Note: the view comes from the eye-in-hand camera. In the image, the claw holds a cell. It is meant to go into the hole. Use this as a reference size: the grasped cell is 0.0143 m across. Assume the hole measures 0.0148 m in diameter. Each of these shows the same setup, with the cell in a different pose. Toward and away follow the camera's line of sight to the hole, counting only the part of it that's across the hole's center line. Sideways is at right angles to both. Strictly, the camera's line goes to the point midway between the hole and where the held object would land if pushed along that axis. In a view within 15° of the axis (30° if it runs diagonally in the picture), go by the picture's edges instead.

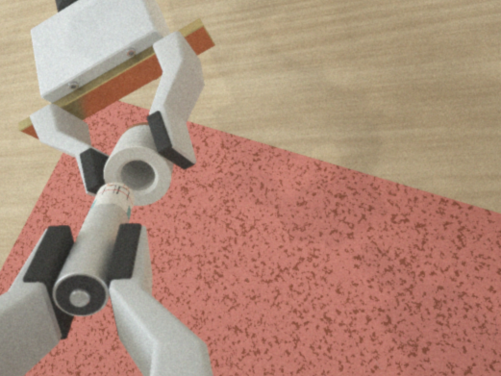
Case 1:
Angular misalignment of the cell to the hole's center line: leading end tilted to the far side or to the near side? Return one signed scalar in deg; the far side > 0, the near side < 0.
2

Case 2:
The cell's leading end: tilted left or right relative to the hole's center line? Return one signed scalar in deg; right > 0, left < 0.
-2

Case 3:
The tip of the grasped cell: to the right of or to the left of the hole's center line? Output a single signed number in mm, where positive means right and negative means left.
-5.0

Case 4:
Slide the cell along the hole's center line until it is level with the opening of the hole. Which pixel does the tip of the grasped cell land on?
[124, 178]

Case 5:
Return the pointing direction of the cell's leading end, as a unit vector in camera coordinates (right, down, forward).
[-0.08, -0.30, 0.95]

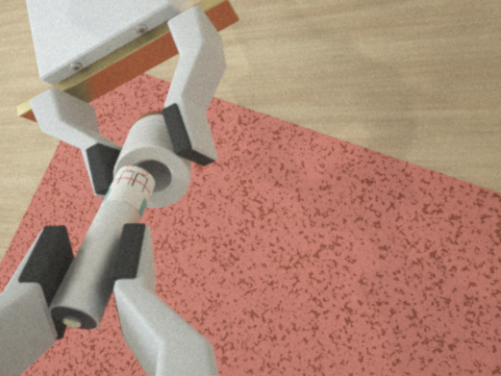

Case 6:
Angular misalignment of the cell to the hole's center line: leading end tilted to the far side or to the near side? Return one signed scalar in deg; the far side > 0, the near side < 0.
-16

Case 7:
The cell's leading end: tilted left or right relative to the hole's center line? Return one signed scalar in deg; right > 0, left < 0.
6

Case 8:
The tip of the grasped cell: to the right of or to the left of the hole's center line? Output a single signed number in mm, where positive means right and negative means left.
-5.5

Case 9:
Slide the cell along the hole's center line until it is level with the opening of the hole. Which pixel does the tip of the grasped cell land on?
[137, 175]

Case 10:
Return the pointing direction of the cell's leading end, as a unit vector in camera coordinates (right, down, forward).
[0.17, -0.63, 0.76]

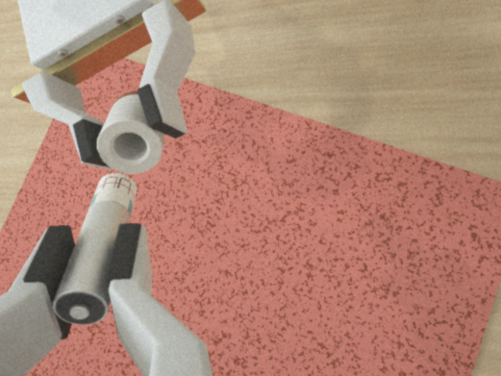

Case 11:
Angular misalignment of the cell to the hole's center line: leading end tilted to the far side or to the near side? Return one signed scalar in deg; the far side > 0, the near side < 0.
0

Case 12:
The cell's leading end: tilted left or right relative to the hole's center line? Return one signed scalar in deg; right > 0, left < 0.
0

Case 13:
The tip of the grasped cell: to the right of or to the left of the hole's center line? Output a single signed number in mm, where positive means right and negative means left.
0.0

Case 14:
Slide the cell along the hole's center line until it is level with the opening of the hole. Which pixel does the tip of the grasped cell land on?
[129, 148]

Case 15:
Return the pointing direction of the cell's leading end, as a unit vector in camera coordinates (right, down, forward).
[-0.04, -0.47, 0.88]

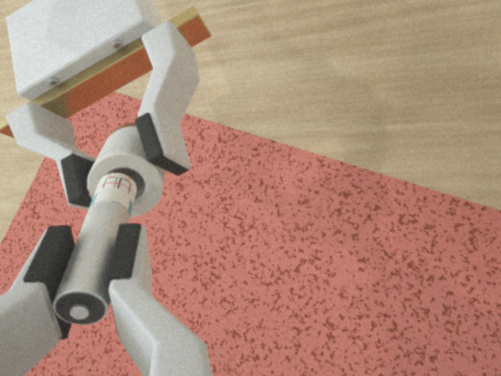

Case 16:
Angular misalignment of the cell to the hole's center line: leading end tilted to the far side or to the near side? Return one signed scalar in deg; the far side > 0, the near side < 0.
-6

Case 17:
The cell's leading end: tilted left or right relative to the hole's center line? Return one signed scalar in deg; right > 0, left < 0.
-2

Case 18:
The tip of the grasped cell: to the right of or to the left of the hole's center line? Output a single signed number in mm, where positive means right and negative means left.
-2.6

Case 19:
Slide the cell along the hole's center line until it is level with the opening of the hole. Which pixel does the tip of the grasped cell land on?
[118, 186]

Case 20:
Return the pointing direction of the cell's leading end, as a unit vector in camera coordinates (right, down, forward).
[-0.04, -0.47, 0.88]

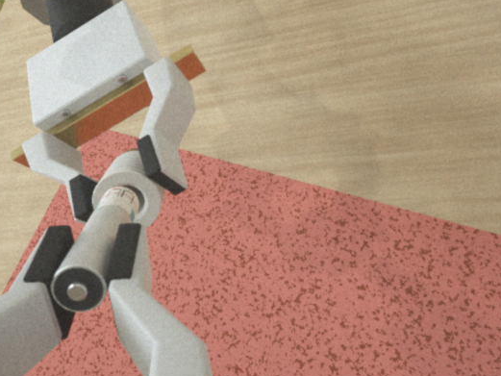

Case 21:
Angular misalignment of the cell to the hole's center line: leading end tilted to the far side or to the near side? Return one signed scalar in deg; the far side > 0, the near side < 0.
0

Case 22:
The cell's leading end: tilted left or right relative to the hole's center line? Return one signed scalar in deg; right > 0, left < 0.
0

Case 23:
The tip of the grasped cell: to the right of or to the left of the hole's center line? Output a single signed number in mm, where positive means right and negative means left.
-2.1

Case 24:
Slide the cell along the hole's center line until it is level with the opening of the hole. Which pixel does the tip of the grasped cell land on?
[126, 191]

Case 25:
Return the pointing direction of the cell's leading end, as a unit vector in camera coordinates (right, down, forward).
[-0.04, -0.23, 0.97]

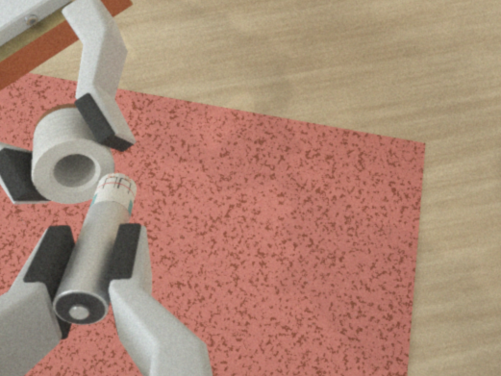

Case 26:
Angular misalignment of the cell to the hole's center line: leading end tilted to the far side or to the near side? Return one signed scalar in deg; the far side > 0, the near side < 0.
1

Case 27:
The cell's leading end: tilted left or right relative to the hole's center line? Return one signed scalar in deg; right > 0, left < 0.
20

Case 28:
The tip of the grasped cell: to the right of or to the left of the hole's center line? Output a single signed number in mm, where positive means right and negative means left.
13.7

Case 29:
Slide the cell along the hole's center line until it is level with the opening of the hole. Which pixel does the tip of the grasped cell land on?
[116, 180]

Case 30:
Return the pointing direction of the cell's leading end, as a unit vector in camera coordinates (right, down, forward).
[-0.04, -0.47, 0.88]

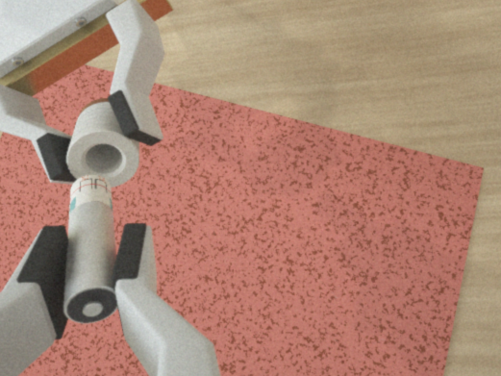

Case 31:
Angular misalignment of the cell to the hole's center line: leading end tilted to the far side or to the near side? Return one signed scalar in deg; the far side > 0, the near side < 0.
2

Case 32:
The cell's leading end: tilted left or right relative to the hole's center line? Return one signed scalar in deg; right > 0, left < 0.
-6

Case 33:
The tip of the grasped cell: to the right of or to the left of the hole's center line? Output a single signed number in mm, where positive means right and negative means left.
-3.1

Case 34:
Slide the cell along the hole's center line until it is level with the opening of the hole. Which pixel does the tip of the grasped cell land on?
[95, 167]

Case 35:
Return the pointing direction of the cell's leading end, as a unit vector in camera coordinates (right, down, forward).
[-0.30, -0.45, 0.84]

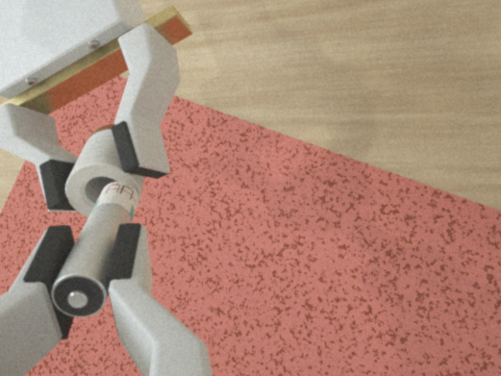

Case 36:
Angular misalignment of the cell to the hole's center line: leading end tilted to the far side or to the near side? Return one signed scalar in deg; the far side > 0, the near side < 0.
9

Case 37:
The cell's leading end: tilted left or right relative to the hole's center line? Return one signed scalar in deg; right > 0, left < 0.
4

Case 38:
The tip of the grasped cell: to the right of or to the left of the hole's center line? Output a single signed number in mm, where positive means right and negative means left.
6.5

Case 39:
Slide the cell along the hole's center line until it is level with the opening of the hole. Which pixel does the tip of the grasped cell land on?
[120, 195]

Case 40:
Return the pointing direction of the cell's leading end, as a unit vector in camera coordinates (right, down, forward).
[-0.03, -0.32, 0.95]
